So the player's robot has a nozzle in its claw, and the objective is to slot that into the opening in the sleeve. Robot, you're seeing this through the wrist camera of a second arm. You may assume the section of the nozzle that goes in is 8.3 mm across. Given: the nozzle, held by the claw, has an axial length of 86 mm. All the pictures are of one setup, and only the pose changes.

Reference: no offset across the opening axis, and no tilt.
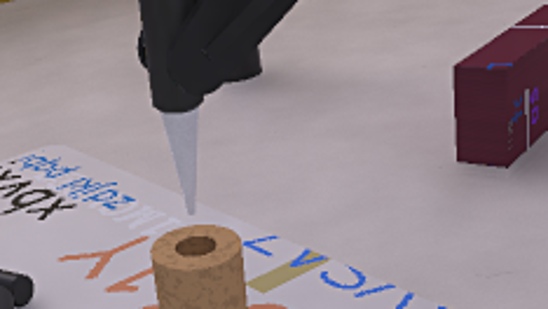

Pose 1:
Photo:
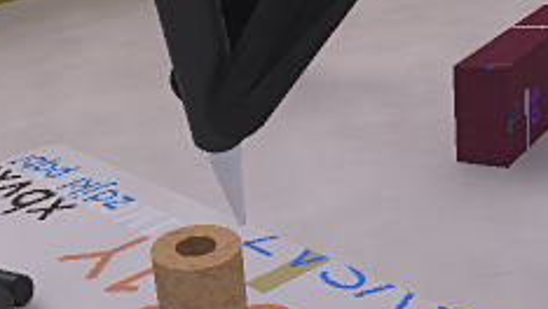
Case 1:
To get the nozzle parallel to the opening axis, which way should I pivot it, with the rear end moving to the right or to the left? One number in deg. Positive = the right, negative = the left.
6.4

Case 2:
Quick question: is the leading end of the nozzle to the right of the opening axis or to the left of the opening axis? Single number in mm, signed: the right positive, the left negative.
11
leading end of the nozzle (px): (241, 223)

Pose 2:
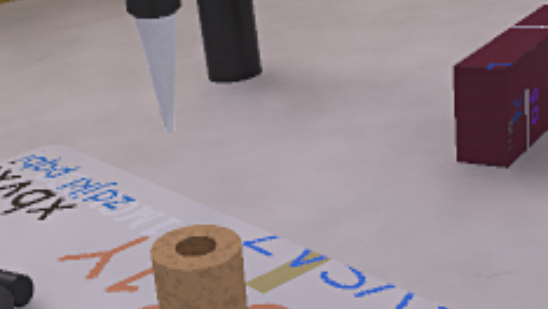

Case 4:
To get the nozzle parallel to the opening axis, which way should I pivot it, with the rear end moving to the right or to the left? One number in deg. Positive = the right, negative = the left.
0.0

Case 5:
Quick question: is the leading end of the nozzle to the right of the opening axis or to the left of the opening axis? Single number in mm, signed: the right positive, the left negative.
-3
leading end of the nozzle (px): (169, 131)

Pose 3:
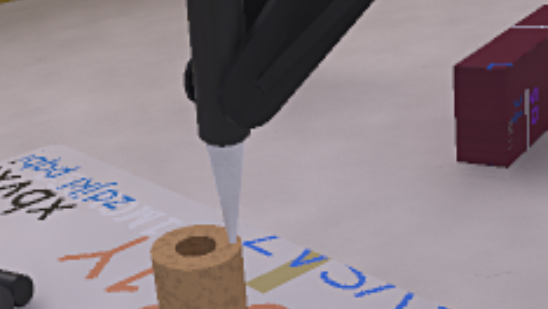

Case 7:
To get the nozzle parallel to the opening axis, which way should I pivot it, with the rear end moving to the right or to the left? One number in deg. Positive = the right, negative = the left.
-1.2

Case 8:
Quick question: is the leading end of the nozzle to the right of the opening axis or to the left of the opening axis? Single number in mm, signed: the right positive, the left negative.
8
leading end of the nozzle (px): (232, 241)

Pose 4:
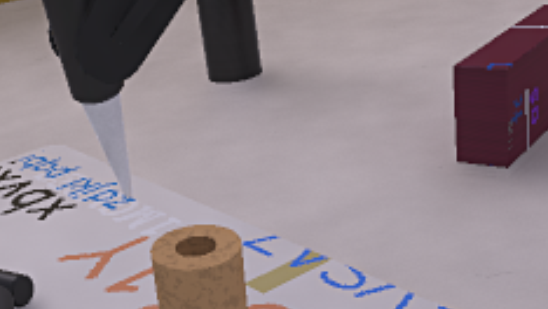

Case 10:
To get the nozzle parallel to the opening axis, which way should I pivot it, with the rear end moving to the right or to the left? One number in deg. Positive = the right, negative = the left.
6.2

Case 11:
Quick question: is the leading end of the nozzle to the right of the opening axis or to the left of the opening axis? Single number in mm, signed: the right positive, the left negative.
-13
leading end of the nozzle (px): (129, 196)

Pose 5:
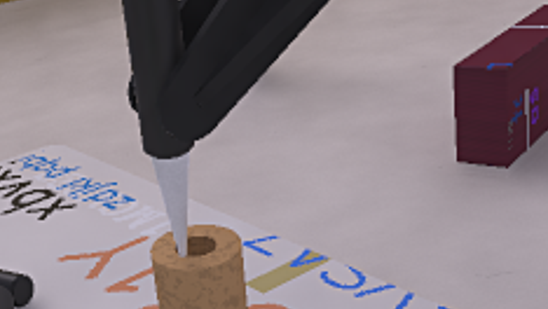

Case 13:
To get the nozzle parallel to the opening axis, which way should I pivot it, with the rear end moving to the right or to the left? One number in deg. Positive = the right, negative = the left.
0.0

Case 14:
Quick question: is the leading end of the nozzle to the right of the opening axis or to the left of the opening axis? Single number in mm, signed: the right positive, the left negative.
-3
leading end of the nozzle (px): (183, 255)
